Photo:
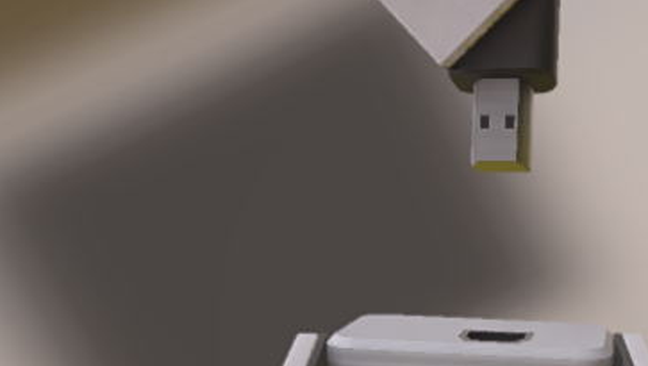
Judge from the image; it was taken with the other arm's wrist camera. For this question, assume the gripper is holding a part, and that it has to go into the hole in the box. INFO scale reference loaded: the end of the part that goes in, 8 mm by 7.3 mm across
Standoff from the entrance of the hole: 24 mm

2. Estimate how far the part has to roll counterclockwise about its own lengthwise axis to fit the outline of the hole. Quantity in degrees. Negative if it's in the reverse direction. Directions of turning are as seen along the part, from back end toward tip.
2
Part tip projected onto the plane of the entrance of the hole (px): [495, 336]
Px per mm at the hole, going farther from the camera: 1.2

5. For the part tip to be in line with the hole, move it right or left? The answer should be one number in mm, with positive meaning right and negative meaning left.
0
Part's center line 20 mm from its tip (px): [505, 28]

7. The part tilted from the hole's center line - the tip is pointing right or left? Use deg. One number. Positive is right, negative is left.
-1

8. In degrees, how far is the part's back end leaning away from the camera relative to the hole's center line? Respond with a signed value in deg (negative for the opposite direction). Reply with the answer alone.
13

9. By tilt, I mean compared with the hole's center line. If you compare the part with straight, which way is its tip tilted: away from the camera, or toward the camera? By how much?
Toward the camera, 13 degrees
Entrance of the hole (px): [495, 336]
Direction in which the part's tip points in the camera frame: [-0.04, 1.00, -0.07]
